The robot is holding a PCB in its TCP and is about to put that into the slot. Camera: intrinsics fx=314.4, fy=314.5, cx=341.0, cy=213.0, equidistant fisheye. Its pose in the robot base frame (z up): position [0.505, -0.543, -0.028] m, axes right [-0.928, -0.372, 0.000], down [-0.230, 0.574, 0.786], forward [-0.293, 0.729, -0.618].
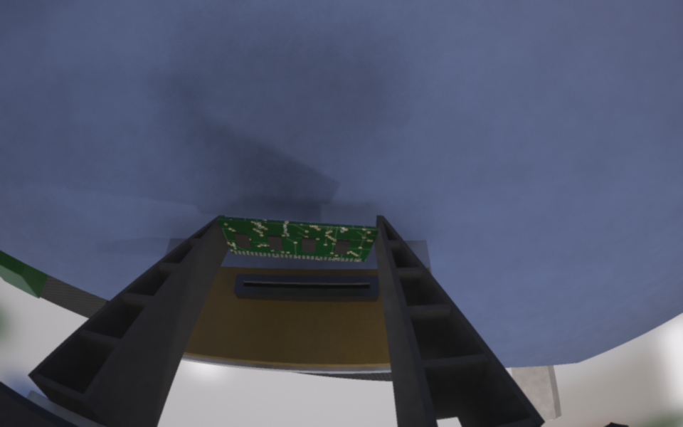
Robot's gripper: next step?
Tilt the PCB's back end 5 degrees to the left and 7 degrees away from the viewer, pivoting on its leading end. Shift the PCB 7.9 mm toward the viewer. Then slide it straight in.
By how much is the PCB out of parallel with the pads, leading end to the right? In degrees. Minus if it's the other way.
-7
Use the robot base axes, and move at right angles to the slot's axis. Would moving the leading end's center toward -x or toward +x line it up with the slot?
-x
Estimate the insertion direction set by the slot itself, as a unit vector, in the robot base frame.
[-0.37, 0.93, 0.00]
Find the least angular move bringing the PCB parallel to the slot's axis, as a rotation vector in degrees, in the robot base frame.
[5, 2, 7]
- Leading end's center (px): (298, 257)
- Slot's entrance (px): (304, 285)
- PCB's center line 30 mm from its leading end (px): (297, 225)
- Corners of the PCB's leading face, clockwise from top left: (235, 251), (362, 259), (362, 262), (234, 254)
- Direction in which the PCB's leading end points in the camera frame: [-0.11, 0.53, 0.84]
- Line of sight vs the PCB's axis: 24 degrees
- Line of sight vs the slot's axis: 26 degrees
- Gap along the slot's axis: 14.7 mm
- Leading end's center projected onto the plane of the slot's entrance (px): (301, 271)
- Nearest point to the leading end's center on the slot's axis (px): (301, 271)
